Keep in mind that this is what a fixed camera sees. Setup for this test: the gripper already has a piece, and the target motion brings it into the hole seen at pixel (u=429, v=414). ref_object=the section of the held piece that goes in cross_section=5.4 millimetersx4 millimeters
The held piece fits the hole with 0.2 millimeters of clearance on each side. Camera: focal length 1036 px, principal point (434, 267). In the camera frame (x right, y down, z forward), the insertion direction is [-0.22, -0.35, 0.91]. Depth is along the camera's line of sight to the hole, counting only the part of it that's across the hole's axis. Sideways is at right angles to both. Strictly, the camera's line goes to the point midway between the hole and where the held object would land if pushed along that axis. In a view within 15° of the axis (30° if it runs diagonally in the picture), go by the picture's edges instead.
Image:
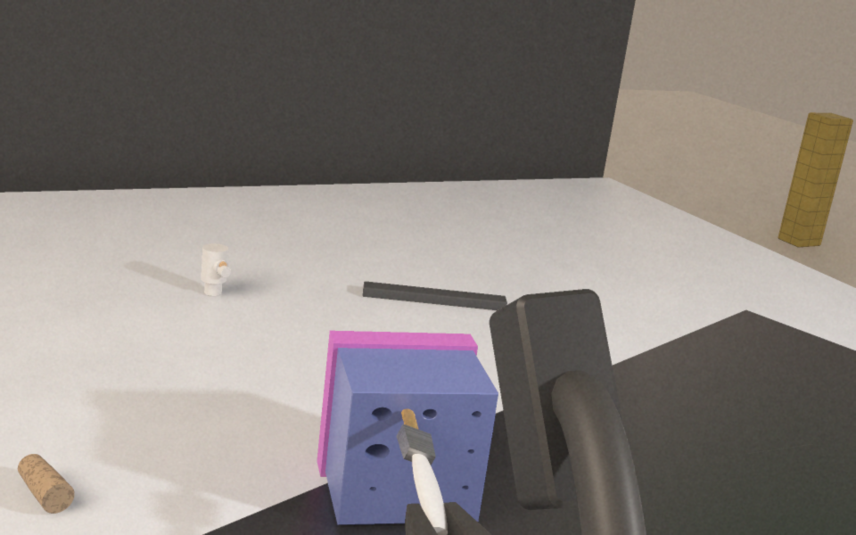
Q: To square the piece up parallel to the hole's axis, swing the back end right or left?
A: right
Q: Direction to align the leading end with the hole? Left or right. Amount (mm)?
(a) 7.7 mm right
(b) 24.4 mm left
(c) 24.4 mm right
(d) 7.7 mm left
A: a
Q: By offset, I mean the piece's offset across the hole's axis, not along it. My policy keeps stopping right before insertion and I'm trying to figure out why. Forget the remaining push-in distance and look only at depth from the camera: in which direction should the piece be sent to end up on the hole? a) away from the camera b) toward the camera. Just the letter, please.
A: a
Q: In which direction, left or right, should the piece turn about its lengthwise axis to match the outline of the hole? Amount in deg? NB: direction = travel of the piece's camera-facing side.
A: left, 20 degrees
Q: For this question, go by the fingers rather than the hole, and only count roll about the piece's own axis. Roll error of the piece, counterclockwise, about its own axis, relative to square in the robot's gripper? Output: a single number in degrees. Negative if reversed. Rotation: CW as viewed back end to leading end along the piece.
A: -20
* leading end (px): (407, 413)
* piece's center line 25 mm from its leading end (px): (416, 446)
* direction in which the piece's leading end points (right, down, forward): [-0.16, -0.36, 0.92]
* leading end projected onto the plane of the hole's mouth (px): (406, 411)
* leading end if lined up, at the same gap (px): (430, 416)
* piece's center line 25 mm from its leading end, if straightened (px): (421, 445)
